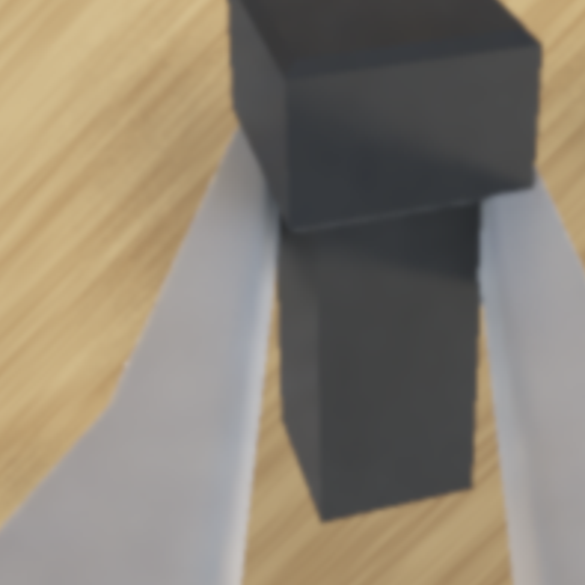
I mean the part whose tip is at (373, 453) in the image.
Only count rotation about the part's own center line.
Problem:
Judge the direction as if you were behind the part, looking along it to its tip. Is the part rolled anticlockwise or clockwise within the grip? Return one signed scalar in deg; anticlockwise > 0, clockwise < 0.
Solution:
18
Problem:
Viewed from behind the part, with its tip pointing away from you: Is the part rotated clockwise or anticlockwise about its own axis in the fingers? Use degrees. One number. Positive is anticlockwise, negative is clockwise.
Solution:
18
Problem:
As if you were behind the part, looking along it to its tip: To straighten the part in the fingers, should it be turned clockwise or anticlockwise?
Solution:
Clockwise
